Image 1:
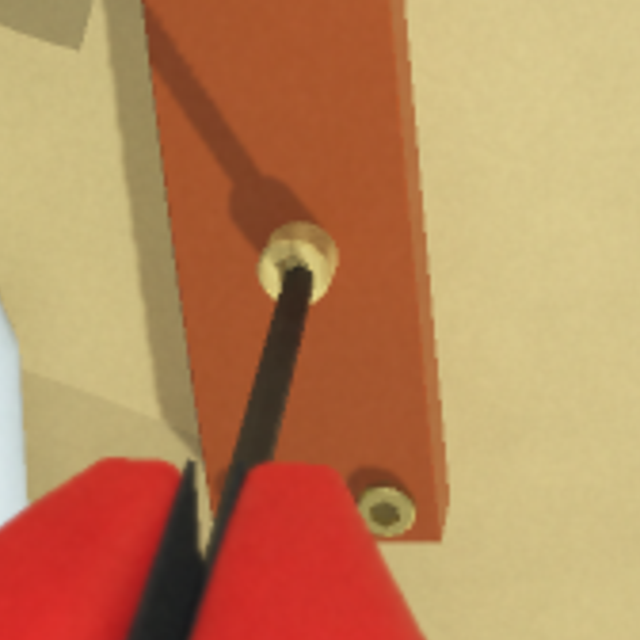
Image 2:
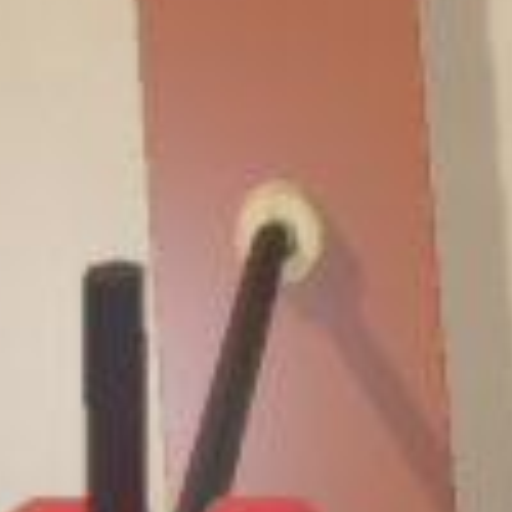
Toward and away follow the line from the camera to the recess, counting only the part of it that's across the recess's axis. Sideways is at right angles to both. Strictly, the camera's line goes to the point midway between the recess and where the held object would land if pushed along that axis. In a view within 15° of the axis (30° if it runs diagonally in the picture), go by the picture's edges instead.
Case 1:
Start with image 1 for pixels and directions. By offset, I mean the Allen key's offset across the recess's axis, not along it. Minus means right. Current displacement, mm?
-1 mm

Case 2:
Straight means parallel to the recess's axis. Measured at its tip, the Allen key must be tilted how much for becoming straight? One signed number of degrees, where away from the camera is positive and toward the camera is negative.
-7°

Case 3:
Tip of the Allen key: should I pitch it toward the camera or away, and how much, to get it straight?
Toward, 7°

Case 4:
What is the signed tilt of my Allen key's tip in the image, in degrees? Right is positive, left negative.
-3°
